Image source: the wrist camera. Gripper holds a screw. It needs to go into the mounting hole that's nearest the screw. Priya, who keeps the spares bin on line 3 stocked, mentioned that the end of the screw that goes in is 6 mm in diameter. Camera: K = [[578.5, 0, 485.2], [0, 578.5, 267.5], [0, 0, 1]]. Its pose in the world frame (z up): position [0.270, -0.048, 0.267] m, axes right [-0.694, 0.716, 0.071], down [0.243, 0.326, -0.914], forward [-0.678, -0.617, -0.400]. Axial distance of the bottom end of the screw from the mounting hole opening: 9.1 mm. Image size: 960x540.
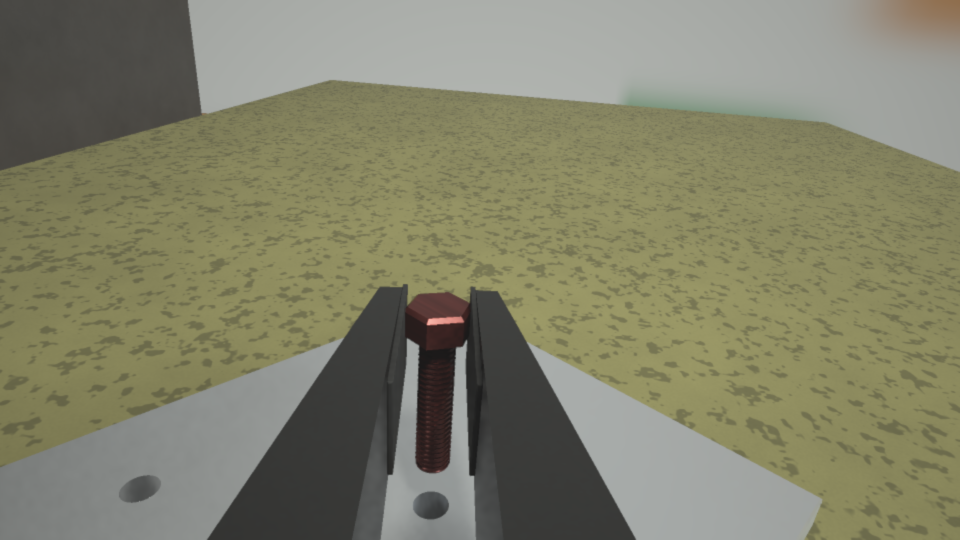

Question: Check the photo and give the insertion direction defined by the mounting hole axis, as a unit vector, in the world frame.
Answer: [0.00, 0.00, -1.00]
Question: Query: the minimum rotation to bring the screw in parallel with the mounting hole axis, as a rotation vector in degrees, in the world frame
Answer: [0, 0, 0]
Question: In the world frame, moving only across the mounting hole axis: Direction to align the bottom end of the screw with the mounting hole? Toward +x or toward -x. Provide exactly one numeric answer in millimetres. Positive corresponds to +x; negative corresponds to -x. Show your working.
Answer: Move to the right ≈ 0.0 mm, along [-0.73, 0.68, 0.00]
Move further from the camera ≈ -0.6 mm, along [-0.68, -0.73, 0.00]
x: 0.0 × -0.73 + -0.6 × -0.68 = 0.4 mm
Final answer: 0.4
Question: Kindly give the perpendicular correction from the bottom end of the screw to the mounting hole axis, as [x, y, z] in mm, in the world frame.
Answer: [0.4, 0.5, 0.0]
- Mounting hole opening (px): [430, 505]
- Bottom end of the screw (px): [432, 461]
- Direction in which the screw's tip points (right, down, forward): [-0.07, 0.92, 0.39]
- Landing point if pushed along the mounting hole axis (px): [430, 502]
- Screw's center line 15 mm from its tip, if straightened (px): [435, 388]
